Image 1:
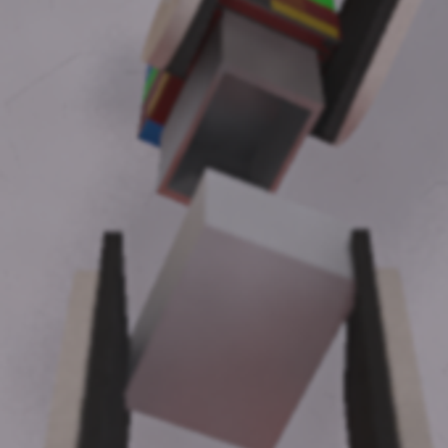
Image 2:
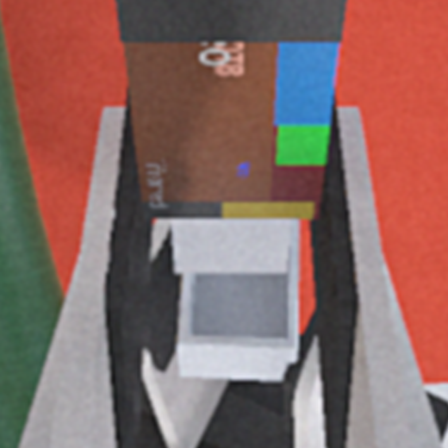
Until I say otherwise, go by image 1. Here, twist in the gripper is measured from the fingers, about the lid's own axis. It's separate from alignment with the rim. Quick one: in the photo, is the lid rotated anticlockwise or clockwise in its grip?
It's rotated clockwise in its grip.
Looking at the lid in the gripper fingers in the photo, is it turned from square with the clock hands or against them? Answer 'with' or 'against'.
with
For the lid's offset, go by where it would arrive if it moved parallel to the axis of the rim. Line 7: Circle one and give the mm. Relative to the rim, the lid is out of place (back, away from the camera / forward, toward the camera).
Back, away from the camera, 3.3 mm
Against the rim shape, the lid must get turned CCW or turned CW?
CW
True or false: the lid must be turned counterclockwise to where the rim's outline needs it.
False
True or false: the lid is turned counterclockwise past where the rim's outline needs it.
True
